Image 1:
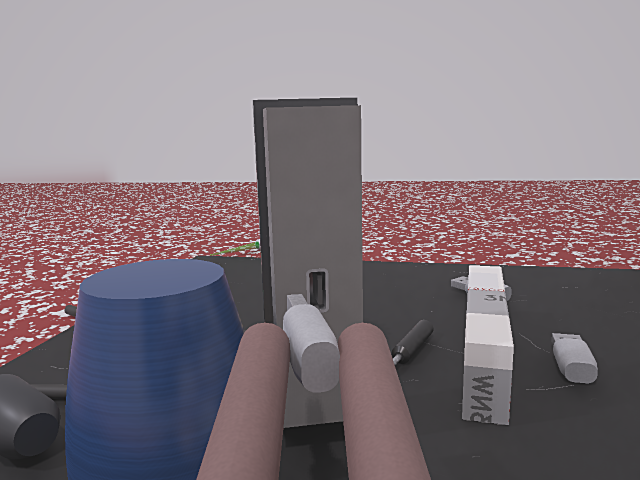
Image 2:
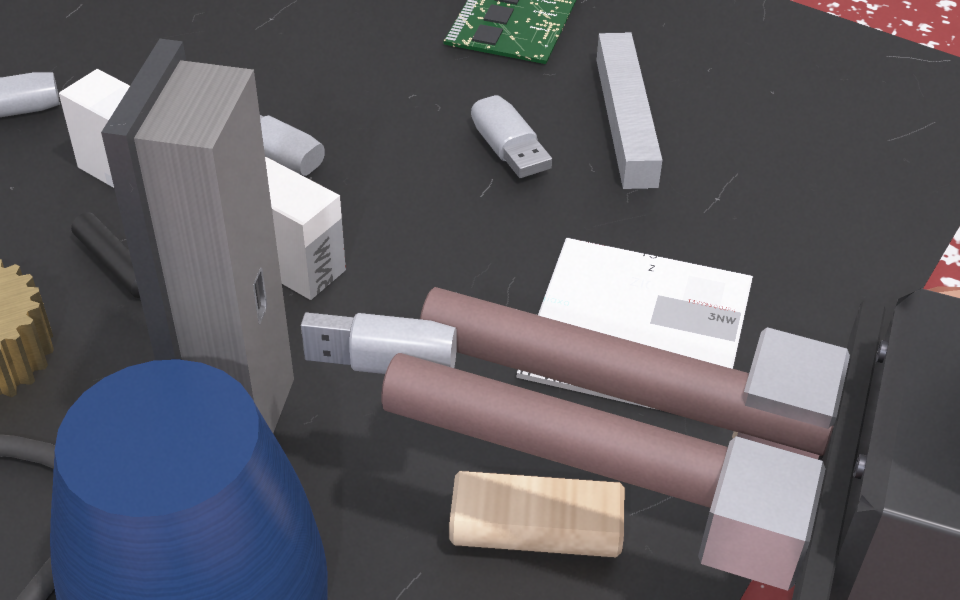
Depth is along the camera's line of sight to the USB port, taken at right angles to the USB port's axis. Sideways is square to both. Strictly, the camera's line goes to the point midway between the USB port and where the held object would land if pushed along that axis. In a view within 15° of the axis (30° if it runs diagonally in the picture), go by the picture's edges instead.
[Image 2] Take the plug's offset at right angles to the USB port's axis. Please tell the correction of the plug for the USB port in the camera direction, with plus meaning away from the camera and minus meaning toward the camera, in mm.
+5 mm

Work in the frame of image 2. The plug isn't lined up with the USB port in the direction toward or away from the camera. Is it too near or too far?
Too near

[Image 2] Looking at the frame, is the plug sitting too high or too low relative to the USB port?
Too low

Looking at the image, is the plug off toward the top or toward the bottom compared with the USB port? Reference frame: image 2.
It's off toward the bottom of the image.

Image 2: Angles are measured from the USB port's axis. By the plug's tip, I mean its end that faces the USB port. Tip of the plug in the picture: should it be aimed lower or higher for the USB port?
higher

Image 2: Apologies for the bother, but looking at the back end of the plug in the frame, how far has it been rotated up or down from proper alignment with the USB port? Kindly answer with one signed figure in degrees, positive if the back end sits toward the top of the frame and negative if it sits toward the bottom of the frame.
+2°
